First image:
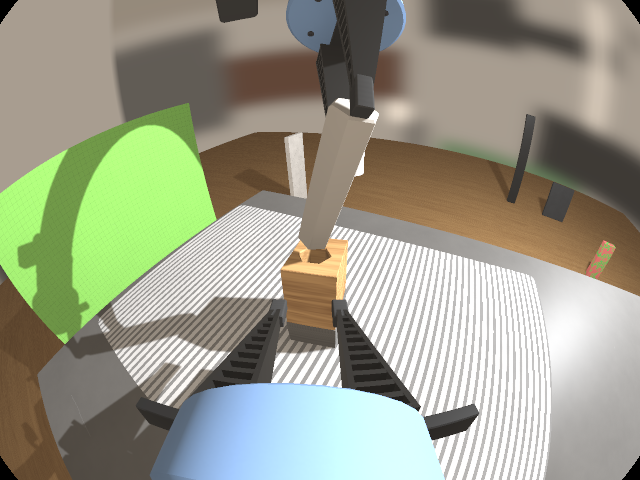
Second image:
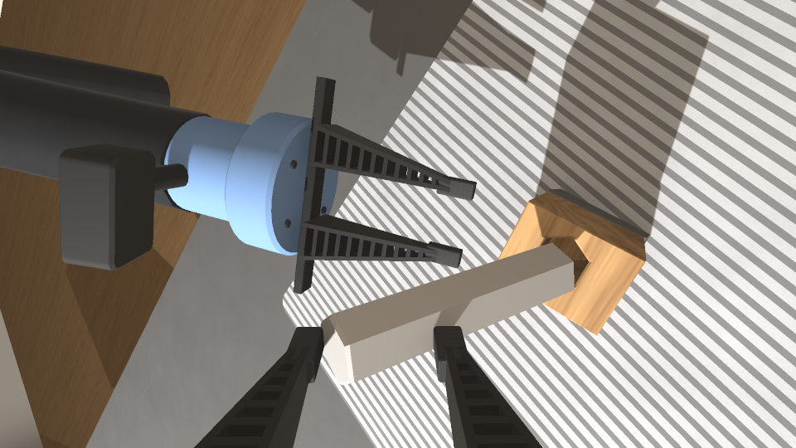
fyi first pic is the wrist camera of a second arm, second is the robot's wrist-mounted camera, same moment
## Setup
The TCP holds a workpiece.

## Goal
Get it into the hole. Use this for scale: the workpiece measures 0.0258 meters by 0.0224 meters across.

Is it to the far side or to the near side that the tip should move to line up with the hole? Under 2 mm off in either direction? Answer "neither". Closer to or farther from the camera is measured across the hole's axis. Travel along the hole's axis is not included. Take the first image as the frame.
neither
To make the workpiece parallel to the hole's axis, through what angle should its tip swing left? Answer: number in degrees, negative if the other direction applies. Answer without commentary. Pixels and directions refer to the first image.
-11
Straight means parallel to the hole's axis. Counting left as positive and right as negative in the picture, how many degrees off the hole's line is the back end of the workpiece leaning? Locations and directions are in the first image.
-11°
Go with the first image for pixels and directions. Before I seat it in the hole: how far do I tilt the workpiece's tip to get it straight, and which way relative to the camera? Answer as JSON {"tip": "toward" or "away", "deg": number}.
{"tip": "toward", "deg": 29}
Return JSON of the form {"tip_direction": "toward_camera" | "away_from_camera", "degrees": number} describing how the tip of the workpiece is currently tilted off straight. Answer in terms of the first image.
{"tip_direction": "away_from_camera", "degrees": 29}
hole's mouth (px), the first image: (314, 254)
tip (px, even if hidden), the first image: (314, 237)
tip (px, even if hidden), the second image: (554, 269)
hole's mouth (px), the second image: (559, 261)
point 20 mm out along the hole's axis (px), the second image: (552, 271)
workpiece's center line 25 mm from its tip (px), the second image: (515, 283)
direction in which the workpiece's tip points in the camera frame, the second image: [0.85, -0.19, 0.50]
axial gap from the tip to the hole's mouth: 15 mm
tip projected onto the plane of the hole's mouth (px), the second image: (559, 261)
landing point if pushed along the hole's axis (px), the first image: (314, 254)
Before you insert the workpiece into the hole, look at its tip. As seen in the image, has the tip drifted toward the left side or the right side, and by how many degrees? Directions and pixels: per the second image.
The right side, 30 degrees
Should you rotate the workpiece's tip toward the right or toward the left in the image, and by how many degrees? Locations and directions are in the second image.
Toward the left, 30°
